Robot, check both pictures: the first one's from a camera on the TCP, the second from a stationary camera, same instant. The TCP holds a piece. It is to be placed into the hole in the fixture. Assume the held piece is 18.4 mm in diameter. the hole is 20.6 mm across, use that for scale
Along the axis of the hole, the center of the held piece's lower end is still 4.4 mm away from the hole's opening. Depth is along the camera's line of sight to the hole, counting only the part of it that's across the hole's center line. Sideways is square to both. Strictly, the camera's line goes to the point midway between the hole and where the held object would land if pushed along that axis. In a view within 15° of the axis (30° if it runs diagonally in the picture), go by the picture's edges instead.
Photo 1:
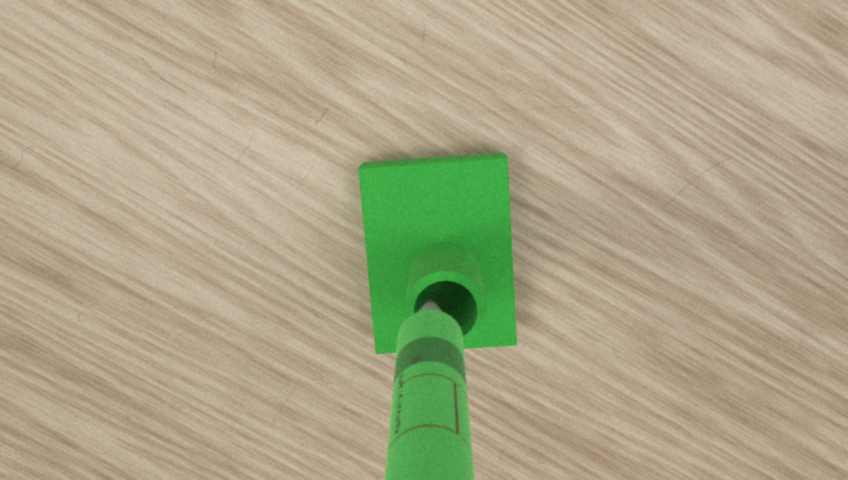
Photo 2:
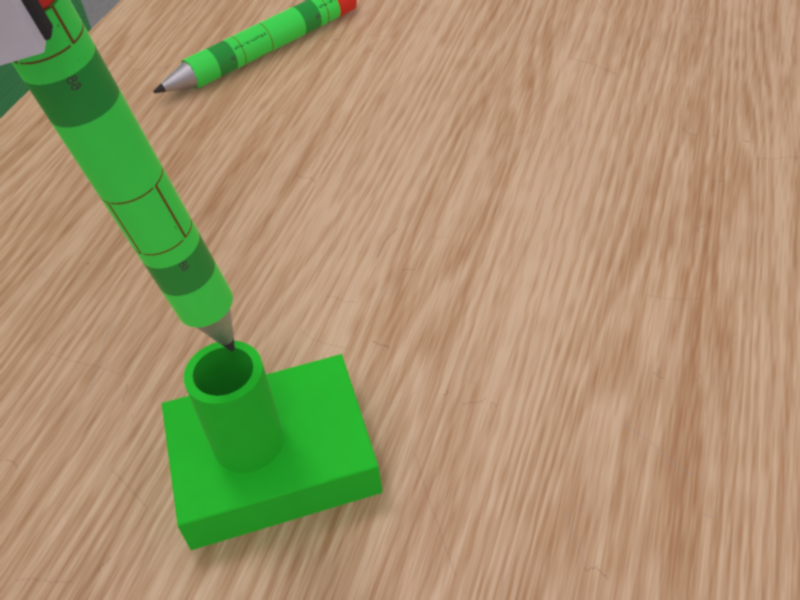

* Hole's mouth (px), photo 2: (223, 370)
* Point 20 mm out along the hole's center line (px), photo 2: (209, 333)
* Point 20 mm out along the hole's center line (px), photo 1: (445, 332)
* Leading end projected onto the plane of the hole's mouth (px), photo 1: (430, 297)
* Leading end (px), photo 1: (430, 301)
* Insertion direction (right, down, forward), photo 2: [0.06, 0.67, 0.74]
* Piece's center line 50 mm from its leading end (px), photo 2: (173, 251)
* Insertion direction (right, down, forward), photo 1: [0.03, -0.21, 0.98]
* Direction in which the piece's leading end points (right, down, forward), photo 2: [0.20, 0.62, 0.76]

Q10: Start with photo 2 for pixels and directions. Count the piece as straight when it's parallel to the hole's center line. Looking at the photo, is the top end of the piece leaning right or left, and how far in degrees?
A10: Left, 8.1°

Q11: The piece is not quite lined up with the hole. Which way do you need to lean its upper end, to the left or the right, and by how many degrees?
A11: To the right, 8.1°
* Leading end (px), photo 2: (232, 349)

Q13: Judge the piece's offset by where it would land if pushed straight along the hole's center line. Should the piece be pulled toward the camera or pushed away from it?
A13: pulled
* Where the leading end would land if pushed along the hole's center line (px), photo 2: (235, 357)
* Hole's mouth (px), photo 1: (445, 311)
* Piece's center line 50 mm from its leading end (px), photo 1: (430, 387)

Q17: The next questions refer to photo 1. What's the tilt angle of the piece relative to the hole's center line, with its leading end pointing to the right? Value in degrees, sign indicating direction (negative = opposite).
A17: -1.0
